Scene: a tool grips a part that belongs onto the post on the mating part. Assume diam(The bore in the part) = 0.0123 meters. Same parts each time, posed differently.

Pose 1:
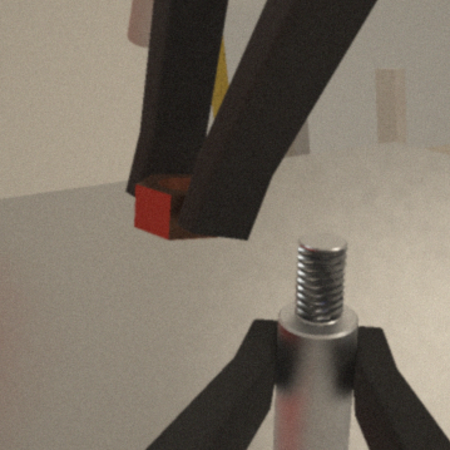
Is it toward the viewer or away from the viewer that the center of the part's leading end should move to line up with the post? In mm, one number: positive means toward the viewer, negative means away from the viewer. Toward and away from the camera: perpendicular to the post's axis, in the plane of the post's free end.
6.2
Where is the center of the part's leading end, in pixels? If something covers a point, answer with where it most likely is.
(183, 225)
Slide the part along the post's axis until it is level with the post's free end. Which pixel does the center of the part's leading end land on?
(183, 229)
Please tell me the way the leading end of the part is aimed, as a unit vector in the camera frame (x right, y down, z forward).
[-0.11, 0.97, 0.21]
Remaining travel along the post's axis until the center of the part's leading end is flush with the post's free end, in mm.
0.9 mm

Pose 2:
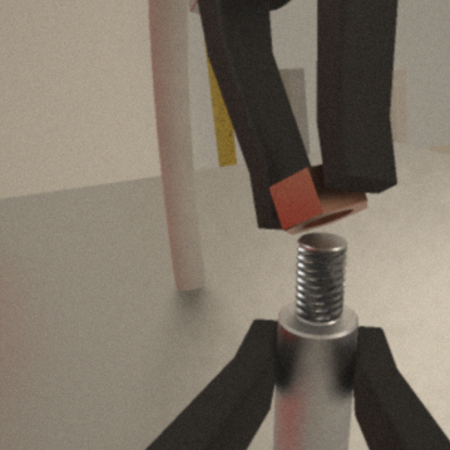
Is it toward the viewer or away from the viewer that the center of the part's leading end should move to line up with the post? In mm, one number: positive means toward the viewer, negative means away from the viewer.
-2.4
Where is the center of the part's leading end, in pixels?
(327, 219)
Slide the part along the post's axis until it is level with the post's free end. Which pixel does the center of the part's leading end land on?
(326, 244)
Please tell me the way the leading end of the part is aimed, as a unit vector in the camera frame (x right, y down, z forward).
[0.33, 0.92, -0.21]
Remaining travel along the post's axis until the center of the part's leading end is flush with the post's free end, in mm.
5.9 mm

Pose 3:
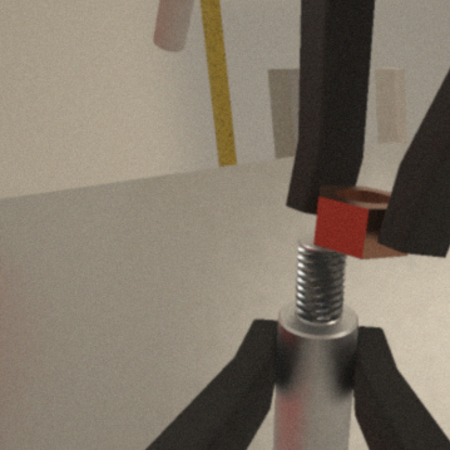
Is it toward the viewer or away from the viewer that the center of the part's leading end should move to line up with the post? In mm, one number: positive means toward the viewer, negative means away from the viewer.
-8.6
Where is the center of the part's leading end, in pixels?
(359, 242)
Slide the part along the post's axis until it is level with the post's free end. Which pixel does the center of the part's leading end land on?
(358, 256)
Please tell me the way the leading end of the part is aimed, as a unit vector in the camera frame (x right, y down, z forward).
[-0.11, 0.98, 0.18]
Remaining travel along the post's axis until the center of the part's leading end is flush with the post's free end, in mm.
3.2 mm
